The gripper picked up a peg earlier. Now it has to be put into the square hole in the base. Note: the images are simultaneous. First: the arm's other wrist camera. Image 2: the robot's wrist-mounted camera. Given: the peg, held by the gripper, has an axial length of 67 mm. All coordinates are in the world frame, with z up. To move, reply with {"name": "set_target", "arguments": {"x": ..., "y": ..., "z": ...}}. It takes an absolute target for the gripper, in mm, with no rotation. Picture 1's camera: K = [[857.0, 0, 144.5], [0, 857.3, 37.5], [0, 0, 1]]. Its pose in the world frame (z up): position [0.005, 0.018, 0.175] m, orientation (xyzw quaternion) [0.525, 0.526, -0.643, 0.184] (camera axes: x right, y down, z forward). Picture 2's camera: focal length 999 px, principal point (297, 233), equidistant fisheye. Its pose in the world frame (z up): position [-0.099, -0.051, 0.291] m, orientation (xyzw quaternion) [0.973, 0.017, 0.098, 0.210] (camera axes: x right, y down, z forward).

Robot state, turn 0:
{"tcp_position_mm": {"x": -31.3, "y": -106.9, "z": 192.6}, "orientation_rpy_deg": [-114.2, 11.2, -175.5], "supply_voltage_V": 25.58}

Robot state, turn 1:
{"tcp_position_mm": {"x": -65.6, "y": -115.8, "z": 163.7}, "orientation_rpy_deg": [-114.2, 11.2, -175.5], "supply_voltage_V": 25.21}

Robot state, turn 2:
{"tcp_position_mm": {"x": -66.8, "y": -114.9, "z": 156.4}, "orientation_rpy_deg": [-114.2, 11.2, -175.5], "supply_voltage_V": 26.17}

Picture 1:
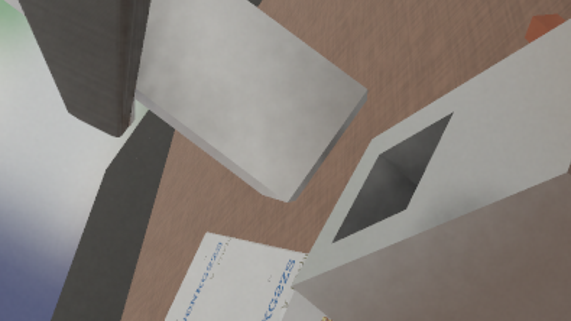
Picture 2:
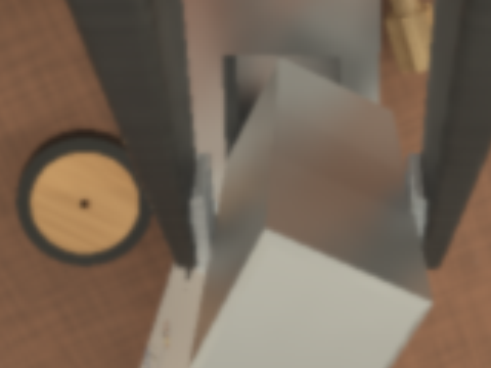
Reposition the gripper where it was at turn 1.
{"name": "set_target", "arguments": {"x": -65.6, "y": -115.8, "z": 163.7}}
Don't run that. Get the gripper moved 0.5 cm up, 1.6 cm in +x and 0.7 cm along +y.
{"name": "set_target", "arguments": {"x": -50.8, "y": -107.9, "z": 161.4}}
